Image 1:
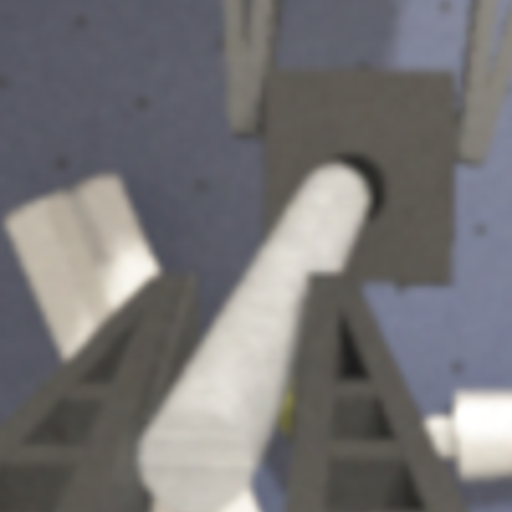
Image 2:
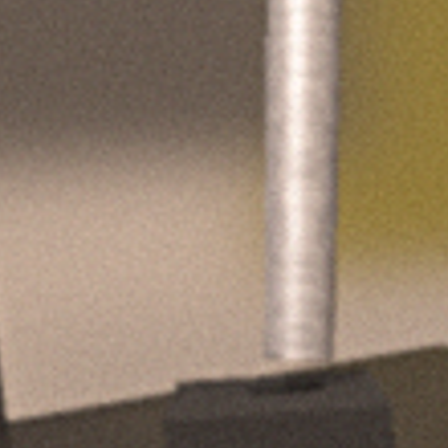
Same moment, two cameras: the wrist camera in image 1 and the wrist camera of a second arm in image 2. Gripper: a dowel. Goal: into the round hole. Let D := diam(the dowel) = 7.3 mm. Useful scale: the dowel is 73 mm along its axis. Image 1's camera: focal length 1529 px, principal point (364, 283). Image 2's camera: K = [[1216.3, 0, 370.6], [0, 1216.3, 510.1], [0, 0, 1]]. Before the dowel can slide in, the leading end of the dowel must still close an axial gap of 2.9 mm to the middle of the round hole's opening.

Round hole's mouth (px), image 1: (349, 192)
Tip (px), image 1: (334, 199)
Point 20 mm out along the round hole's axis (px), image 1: (345, 208)
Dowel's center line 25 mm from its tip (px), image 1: (302, 259)
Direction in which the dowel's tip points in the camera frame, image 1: [0.10, -0.28, 0.95]
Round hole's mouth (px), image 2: (285, 387)
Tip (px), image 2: (298, 358)
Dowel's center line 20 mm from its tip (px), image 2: (302, 159)
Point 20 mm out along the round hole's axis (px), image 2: (271, 186)
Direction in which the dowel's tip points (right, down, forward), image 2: [-0.02, 0.99, 0.10]
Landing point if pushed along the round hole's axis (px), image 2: (300, 386)
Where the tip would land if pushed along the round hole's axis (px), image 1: (335, 197)
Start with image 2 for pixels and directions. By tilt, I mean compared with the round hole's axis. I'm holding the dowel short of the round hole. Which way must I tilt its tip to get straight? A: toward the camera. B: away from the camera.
B
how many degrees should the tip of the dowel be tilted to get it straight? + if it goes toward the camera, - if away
-8.7°
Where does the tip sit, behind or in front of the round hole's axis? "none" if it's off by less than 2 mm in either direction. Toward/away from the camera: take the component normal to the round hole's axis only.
none
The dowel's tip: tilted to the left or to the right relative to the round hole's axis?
Left
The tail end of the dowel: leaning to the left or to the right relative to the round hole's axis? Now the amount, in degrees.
4.8 deg right
